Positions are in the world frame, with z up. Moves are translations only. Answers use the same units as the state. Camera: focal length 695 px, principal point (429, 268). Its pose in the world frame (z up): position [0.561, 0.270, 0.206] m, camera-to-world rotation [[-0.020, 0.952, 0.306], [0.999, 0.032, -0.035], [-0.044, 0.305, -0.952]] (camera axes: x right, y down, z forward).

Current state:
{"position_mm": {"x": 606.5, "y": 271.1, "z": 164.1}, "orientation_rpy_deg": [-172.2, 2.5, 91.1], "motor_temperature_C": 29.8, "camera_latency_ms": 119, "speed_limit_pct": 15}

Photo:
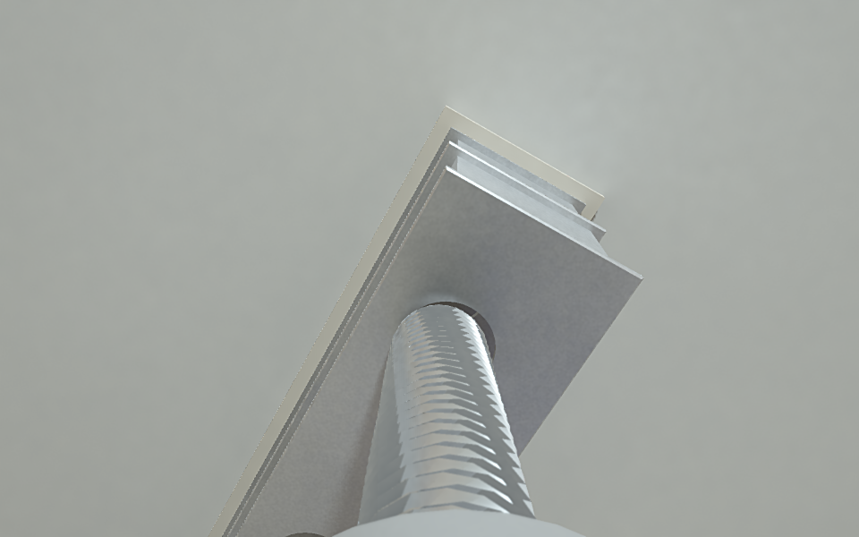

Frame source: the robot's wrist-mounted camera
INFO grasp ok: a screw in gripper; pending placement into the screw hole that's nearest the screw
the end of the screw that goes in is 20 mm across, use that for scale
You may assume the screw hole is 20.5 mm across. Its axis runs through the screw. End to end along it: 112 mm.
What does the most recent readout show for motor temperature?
29.8 C
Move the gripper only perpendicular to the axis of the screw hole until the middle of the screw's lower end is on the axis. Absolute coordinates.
{"x": 607.0, "y": 272.6, "z": 164.1}
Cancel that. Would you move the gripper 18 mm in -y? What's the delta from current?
{"x": 0.0, "y": -18.0, "z": 0.0}
